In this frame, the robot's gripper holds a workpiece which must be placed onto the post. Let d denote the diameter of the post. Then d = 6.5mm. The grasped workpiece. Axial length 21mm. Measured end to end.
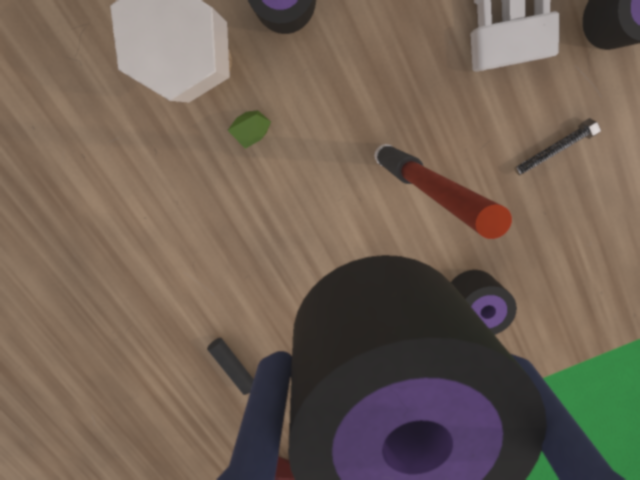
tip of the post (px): [493, 222]
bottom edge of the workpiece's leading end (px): [374, 401]
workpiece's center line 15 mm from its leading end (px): [402, 403]
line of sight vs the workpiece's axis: 35.5°
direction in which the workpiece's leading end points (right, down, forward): [-0.04, -0.33, 0.94]
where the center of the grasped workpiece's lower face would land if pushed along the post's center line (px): [368, 295]

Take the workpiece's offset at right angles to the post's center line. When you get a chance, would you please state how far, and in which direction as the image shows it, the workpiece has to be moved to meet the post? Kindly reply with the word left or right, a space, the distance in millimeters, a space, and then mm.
right 22 mm

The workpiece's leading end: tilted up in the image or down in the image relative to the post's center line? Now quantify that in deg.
1.5° up

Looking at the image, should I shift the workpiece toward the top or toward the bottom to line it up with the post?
Shift it toward the top of the image.

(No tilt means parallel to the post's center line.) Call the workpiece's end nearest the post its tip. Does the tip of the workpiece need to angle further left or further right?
Further right

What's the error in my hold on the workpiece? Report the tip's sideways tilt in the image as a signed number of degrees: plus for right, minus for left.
-2.6°
